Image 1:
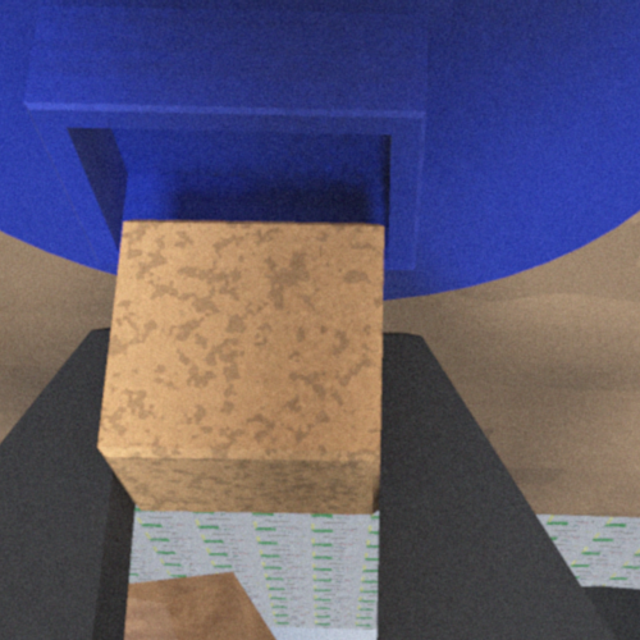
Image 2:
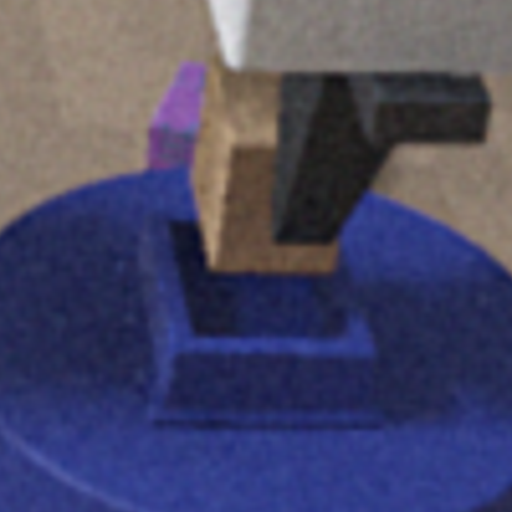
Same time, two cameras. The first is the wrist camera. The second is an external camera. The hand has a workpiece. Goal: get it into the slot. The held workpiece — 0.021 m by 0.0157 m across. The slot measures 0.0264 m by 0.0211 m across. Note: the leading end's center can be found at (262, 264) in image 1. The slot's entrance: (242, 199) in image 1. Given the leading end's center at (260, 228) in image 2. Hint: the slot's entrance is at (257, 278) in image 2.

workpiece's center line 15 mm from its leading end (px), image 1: (252, 425)
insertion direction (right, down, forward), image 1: [0.02, -0.93, 0.38]
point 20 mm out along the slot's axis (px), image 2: (276, 153)
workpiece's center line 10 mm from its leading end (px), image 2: (269, 165)
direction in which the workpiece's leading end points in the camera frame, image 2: [-0.05, 0.80, 0.59]
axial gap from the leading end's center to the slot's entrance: 6.5 mm
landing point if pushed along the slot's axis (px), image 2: (254, 268)
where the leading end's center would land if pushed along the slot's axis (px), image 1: (267, 199)
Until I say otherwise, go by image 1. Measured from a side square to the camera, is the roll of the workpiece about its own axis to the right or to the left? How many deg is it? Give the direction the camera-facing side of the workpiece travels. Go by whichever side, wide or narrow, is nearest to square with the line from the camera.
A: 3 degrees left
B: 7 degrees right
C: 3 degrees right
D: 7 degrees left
D
